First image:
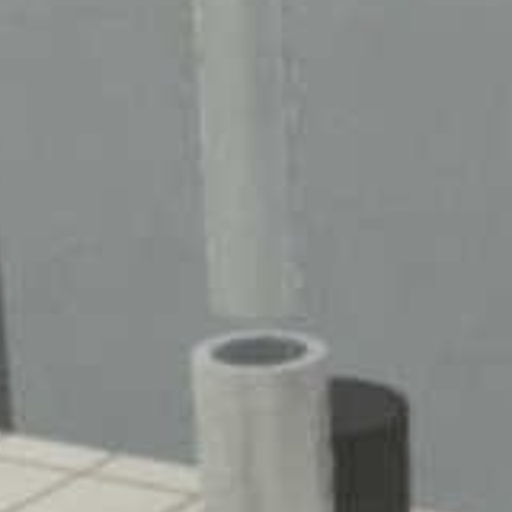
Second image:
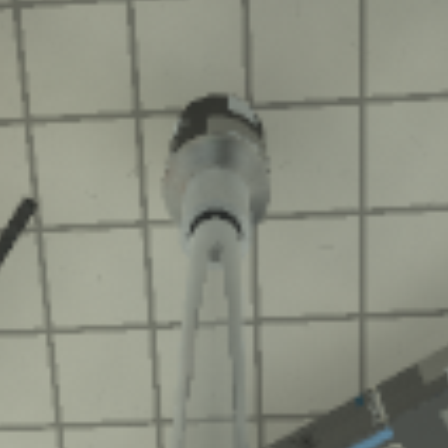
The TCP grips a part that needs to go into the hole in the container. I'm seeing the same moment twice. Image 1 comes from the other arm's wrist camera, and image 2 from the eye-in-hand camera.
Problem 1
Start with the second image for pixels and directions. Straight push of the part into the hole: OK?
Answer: Yes. It's lined up and straight, so guide it straight in.
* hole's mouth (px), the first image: (259, 351)
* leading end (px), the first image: (256, 304)
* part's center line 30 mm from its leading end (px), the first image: (243, 23)
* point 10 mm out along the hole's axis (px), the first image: (255, 261)
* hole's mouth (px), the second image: (215, 235)
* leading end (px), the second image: (215, 242)
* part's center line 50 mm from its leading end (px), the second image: (212, 322)
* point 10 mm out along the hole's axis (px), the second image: (215, 248)
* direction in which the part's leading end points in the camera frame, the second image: [0.06, -0.40, 0.91]
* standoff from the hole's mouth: 0.0052 m
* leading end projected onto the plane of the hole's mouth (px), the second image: (215, 236)
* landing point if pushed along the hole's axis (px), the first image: (258, 351)
